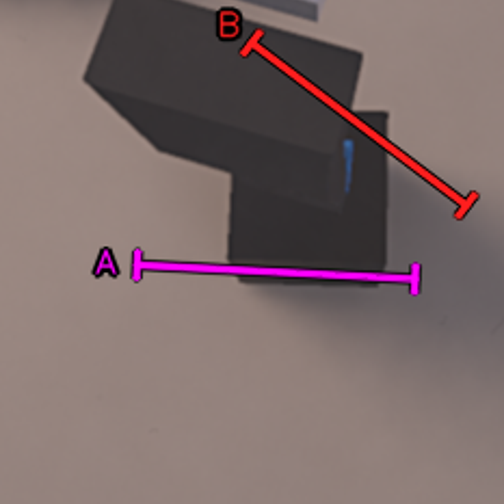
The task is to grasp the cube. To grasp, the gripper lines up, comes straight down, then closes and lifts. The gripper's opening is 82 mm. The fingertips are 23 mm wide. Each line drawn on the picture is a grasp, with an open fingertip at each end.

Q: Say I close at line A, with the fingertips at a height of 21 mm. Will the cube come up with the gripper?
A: Yes.
